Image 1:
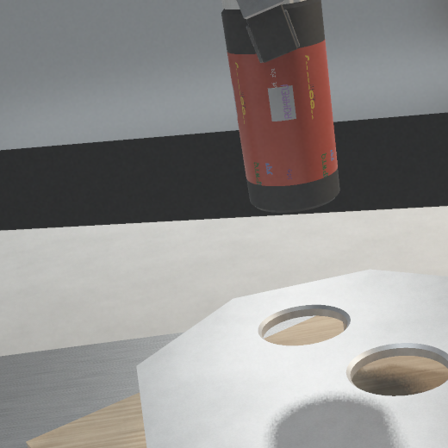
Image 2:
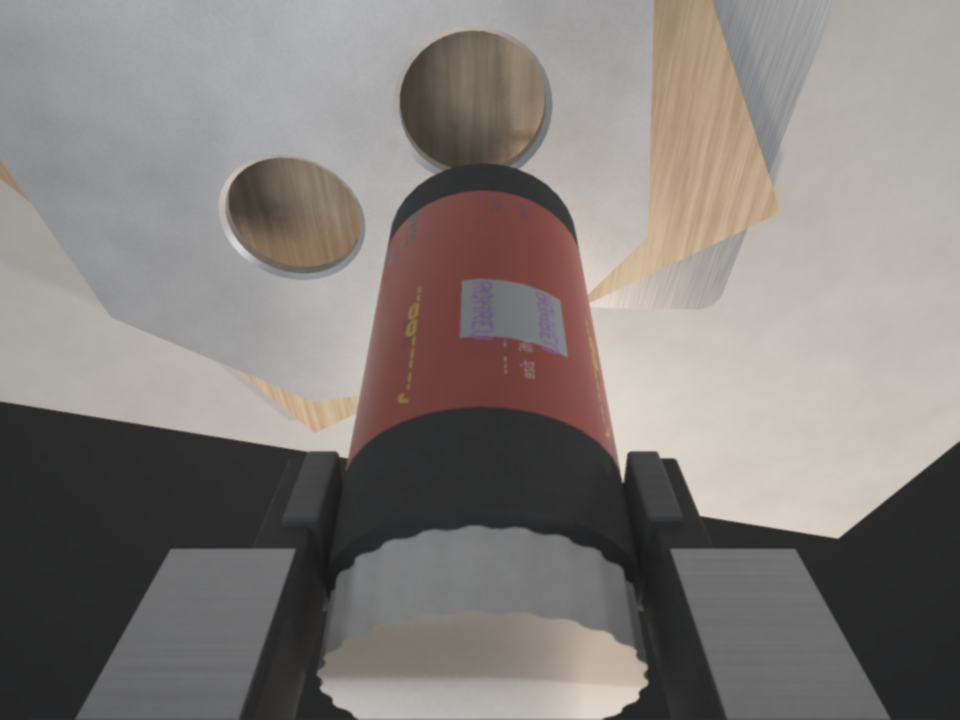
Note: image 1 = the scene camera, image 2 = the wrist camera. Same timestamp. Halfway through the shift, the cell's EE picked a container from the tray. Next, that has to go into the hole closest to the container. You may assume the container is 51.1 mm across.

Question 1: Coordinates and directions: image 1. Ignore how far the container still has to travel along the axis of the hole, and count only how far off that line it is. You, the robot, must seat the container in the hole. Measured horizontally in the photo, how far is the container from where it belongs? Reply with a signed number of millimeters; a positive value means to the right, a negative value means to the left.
+4.7 mm
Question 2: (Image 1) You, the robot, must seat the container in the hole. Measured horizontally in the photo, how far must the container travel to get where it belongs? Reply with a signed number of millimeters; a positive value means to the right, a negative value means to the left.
-4.7 mm
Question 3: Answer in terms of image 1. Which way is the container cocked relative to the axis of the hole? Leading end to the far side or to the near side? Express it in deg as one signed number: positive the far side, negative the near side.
3
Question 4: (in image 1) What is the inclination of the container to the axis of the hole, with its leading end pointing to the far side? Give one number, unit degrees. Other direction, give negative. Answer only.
3
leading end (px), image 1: (295, 198)
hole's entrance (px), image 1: (304, 324)
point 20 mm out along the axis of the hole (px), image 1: (299, 294)
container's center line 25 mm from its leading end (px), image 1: (289, 154)
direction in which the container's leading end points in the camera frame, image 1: [0.12, 0.89, 0.45]
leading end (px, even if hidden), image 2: (483, 246)
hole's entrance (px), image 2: (473, 111)
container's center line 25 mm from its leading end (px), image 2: (483, 302)
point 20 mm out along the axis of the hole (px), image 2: (475, 136)
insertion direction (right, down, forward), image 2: [-0.05, -0.69, 0.73]
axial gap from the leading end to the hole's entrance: 78.7 mm
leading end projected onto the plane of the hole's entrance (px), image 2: (473, 124)
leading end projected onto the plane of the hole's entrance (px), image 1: (311, 323)
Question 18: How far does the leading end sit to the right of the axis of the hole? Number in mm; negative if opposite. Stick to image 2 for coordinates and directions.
-0.4
